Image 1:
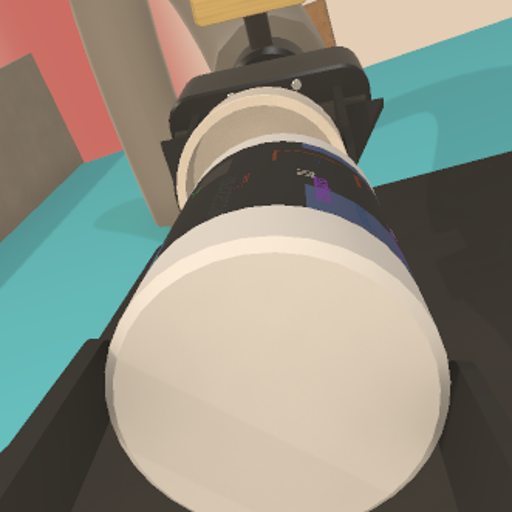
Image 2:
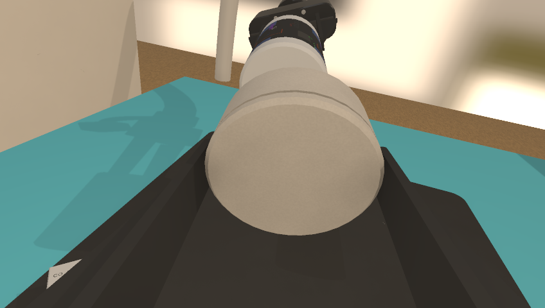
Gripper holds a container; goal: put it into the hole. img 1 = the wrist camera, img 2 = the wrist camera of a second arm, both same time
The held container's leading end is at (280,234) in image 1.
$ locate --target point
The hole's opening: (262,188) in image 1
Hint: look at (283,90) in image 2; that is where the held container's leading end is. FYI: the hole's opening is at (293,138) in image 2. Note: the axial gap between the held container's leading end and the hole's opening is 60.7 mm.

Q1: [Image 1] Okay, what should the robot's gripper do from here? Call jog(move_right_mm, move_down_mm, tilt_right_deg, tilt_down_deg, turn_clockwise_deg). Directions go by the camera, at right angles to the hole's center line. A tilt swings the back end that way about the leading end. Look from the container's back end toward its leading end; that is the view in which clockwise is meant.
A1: jog(-8.4, 0.4, 0, 0, 0)
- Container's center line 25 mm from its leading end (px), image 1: (279,260)
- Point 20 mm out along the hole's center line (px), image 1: (260,201)
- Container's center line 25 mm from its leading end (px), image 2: (285,77)
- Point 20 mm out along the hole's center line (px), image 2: (294,118)
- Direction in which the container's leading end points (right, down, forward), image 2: [-0.08, 0.59, -0.81]
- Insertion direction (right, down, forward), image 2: [-0.09, 0.59, -0.80]
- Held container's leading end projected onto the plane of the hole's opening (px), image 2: (276,139)
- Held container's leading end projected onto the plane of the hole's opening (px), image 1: (284,188)
